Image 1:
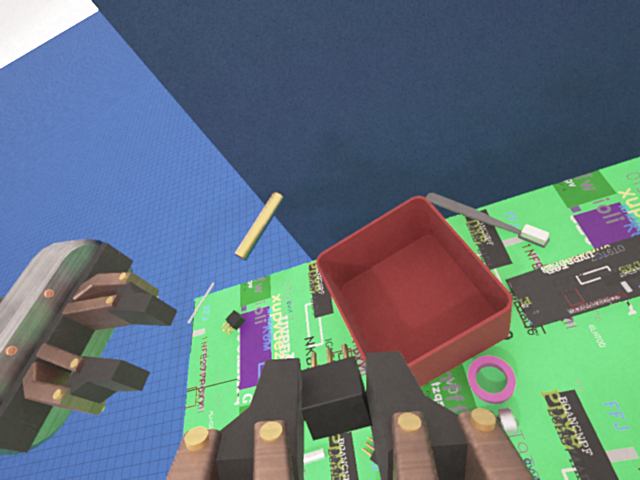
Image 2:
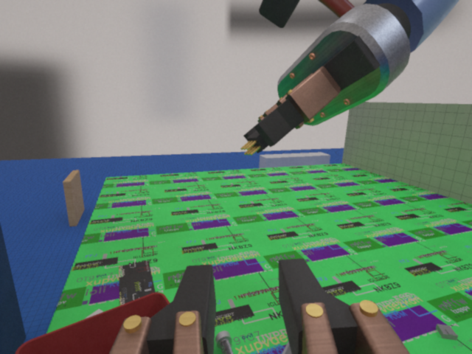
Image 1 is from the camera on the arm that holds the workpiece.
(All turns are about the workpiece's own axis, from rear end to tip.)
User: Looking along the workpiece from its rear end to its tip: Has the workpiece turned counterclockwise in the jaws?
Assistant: Yes
